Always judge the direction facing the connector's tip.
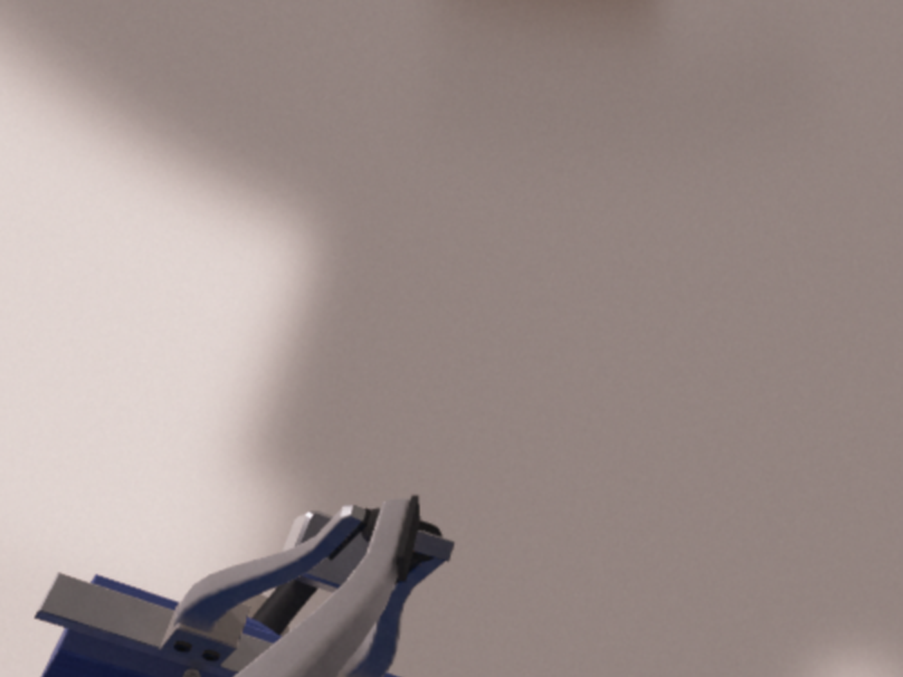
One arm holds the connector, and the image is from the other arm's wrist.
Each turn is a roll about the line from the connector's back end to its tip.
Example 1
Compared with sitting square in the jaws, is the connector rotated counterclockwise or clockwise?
Counterclockwise
